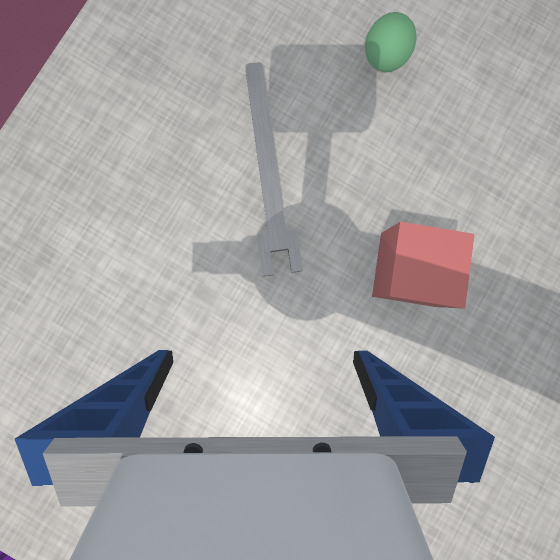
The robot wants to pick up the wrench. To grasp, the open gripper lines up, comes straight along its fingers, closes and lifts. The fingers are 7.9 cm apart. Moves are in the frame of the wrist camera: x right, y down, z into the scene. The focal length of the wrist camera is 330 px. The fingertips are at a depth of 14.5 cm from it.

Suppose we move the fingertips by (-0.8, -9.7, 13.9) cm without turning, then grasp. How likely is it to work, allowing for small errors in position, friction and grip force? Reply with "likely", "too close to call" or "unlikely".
likely

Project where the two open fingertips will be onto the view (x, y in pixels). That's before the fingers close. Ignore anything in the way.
(216, 206) and (308, 207)

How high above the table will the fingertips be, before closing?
0.7 cm
